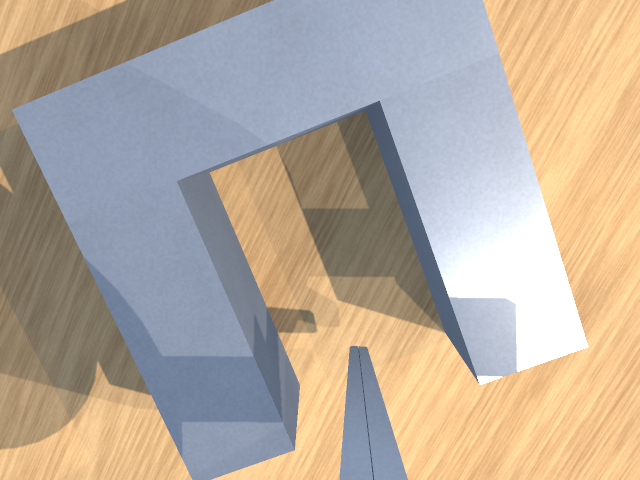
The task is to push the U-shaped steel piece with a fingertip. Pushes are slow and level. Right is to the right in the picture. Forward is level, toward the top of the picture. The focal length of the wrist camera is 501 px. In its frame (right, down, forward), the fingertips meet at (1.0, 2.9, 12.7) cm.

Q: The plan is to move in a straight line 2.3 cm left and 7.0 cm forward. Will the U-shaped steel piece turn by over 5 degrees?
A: No

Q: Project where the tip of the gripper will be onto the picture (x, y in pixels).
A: (262, 65)

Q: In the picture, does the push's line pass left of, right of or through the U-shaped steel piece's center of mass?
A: Through it
